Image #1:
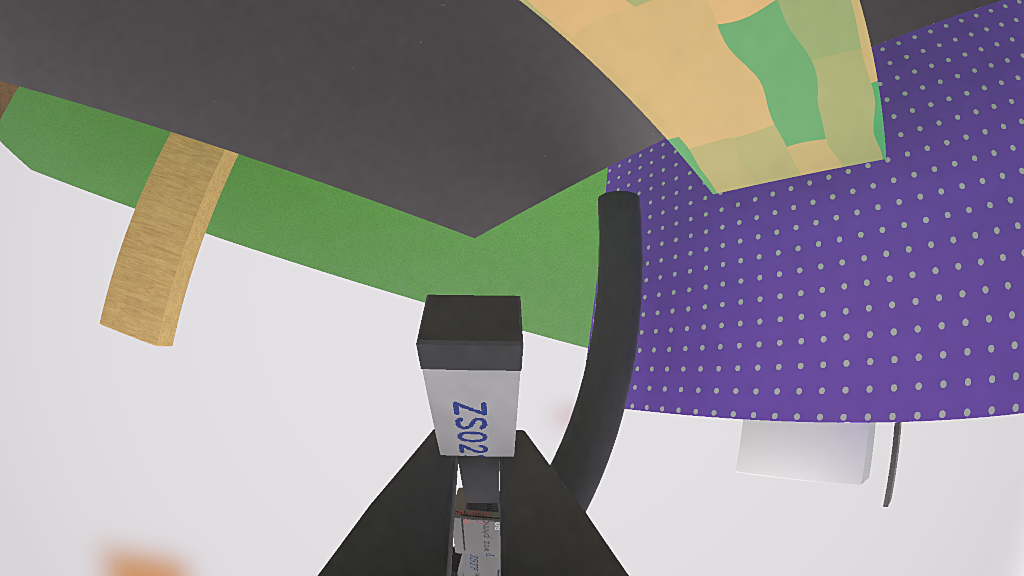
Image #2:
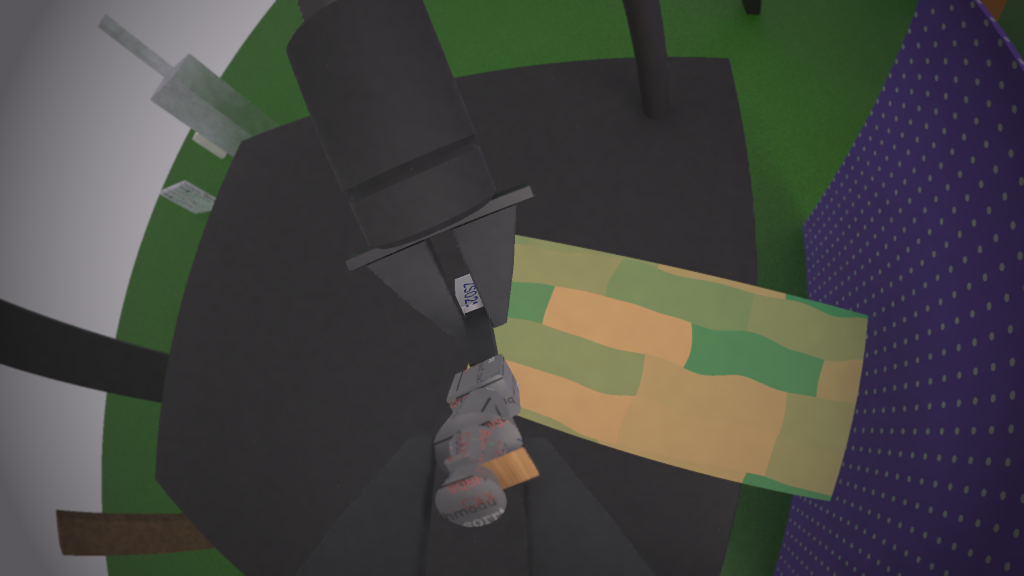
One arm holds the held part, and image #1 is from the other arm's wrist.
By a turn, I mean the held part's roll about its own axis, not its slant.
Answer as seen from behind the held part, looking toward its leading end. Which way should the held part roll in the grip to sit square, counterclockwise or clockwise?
clockwise

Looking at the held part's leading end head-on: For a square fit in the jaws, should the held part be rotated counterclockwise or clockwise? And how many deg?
counterclockwise, 27°

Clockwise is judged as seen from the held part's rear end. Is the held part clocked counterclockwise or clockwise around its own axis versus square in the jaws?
counterclockwise
